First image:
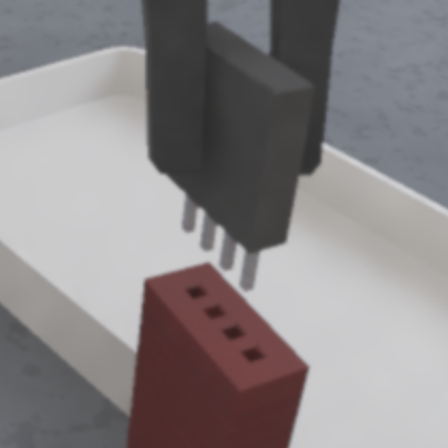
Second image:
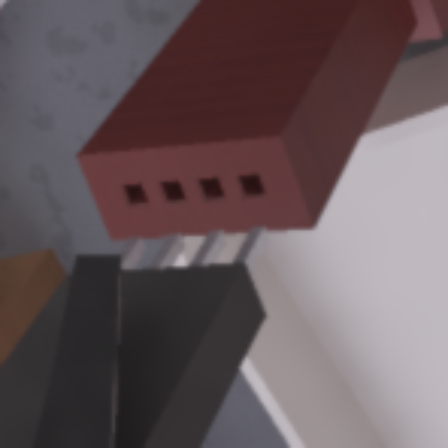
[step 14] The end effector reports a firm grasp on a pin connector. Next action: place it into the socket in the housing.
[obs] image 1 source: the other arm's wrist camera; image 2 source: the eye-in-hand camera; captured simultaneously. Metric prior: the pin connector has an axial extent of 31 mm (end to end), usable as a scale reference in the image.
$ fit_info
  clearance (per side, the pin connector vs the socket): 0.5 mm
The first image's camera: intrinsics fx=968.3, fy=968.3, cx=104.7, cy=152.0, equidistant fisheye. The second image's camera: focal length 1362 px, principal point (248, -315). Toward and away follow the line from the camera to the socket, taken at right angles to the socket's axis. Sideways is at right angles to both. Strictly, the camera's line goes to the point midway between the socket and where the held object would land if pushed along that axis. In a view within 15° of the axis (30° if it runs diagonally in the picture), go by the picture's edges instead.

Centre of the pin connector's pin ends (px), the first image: (216, 258)
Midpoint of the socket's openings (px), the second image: (191, 191)
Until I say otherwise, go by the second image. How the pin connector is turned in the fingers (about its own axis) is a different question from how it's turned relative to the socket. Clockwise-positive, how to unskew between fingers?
+23°
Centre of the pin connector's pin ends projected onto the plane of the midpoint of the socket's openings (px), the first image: (209, 302)
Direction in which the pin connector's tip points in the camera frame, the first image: [-0.06, 0.87, 0.49]
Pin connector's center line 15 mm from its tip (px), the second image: (134, 342)
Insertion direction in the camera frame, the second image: [0.37, -0.30, 0.88]
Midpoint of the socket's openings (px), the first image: (223, 320)
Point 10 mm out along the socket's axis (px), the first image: (232, 264)
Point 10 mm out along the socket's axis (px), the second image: (152, 250)
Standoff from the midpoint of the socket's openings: 8 mm
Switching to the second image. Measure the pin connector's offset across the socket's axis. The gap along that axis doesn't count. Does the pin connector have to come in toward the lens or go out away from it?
out
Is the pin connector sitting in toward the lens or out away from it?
in
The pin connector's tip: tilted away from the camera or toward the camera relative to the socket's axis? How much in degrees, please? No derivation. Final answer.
0 degrees
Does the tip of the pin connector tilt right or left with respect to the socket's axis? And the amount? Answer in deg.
0 degrees
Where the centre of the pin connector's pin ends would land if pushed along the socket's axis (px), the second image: (226, 190)
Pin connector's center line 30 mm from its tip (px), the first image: (242, 62)
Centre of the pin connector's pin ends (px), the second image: (197, 238)
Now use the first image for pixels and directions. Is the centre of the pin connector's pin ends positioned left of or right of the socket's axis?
Left
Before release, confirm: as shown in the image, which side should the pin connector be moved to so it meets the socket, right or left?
Right
